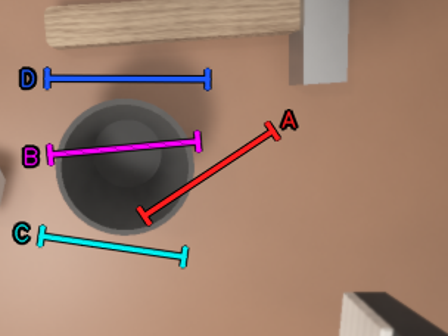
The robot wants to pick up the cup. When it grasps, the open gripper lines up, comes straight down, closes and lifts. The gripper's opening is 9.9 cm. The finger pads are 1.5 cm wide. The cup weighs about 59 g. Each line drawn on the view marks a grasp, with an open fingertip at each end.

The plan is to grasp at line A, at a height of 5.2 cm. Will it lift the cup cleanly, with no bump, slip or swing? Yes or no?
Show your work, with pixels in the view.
Open fingertips: (144, 216) and (272, 131)
Way in: a finger hits the cup at (145, 231).
Answer: No
